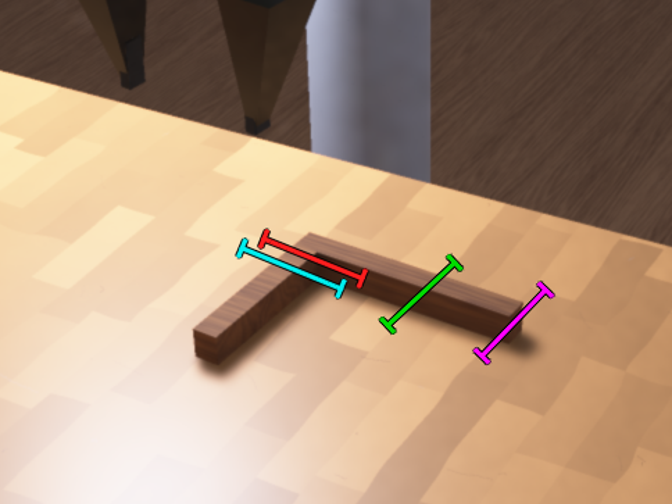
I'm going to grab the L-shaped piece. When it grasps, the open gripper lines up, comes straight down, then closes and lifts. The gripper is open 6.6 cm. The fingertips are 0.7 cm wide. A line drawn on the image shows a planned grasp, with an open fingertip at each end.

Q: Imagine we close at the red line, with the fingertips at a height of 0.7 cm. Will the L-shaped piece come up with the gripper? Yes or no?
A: No
